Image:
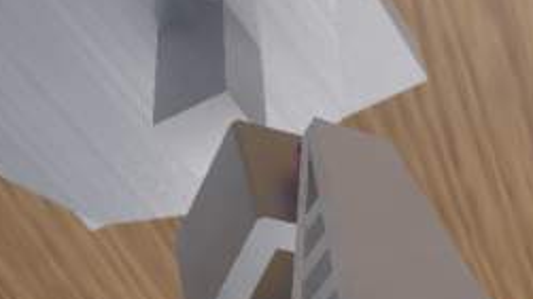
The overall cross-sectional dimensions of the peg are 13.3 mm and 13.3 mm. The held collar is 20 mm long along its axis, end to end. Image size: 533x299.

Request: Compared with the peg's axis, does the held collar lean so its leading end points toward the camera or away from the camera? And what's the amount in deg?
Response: away, 5 degrees
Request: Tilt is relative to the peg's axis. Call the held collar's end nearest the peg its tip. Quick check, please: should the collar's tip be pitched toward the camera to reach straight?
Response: Yes
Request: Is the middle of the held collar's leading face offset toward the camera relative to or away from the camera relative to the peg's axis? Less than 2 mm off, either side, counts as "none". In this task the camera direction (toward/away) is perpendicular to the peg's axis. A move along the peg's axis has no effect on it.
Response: toward
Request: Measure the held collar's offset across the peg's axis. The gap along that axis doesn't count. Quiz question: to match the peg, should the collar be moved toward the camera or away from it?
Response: Away from it
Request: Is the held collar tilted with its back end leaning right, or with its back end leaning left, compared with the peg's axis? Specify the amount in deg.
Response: right, 8 degrees
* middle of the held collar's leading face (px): [275, 199]
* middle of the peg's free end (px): [211, 136]
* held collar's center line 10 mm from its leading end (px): [290, 248]
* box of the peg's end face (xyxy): [152, 91, 268, 178]
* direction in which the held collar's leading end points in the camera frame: [-0.17, -0.50, 0.85]
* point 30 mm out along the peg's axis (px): [213, 286]
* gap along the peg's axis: 19.3 mm
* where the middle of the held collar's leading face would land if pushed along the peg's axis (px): [268, 109]
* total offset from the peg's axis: 10.3 mm
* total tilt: 9 degrees
